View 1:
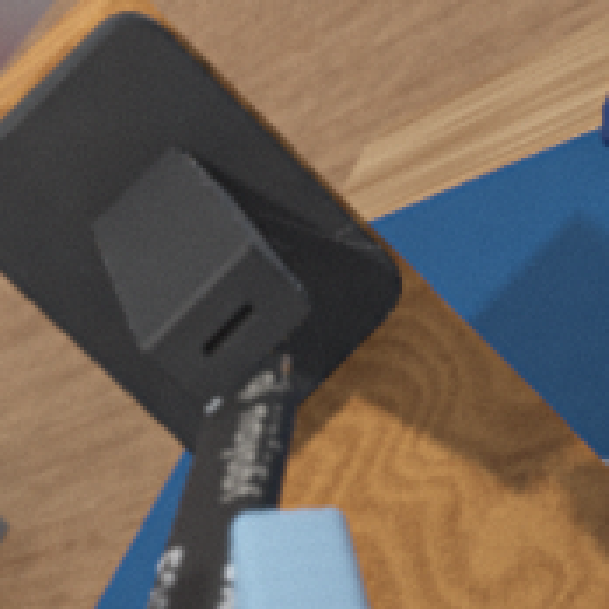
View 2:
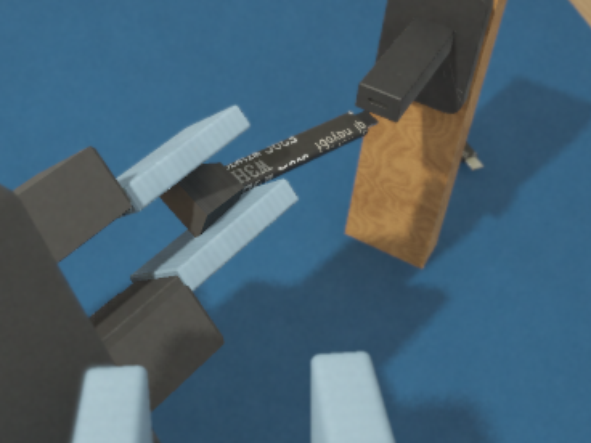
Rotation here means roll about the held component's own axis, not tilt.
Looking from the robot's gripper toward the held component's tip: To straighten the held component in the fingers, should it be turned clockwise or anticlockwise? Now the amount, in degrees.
clockwise, 32°
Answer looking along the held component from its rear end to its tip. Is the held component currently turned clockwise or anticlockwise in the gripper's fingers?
anticlockwise
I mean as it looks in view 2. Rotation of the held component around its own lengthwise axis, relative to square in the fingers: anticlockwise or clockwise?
anticlockwise
